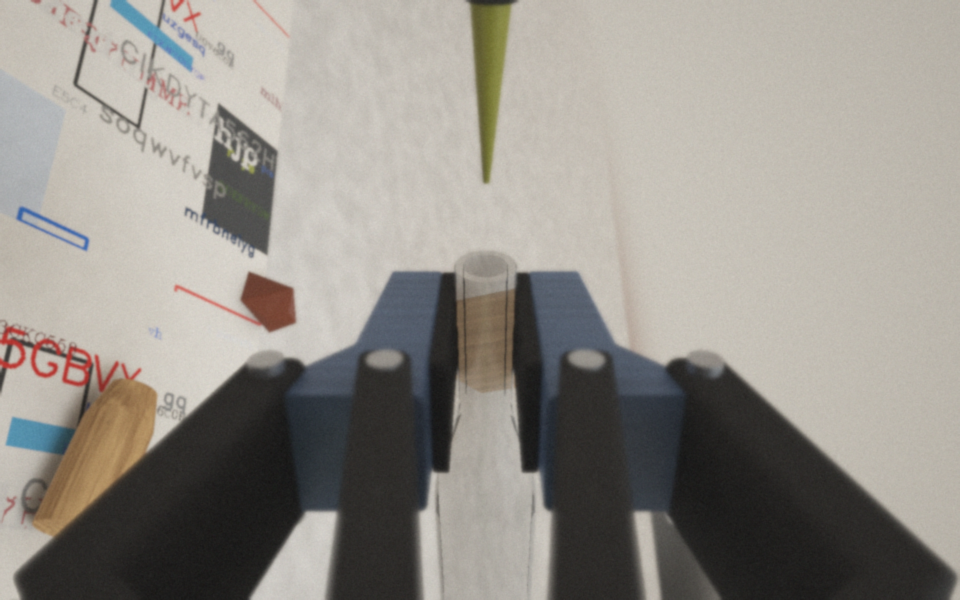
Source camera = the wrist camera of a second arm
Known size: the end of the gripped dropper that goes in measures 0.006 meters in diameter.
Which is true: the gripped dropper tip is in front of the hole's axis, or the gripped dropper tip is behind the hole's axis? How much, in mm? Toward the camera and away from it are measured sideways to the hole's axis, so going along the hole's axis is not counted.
4.2 mm behind

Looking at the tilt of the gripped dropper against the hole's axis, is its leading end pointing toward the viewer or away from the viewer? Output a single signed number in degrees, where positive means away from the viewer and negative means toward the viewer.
3.1

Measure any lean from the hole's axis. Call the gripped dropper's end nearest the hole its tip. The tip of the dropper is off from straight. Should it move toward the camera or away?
toward

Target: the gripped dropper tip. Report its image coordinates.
(486, 182)

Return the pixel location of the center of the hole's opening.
(485, 265)

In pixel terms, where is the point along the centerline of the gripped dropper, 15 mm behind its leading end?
(488, 91)

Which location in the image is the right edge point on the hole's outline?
(508, 265)

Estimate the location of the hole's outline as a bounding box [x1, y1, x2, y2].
[463, 254, 507, 277]

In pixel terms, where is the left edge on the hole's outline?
(462, 265)

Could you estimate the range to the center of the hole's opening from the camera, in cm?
11.5 cm

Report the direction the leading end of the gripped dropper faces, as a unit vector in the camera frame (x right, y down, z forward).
[-0.02, 0.80, 0.60]

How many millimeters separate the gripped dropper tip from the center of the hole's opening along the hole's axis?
13.3 mm

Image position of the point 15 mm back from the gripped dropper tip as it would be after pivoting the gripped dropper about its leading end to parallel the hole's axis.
(486, 89)

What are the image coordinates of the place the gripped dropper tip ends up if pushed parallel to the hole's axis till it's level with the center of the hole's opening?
(486, 253)

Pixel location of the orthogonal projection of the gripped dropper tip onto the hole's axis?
(485, 193)
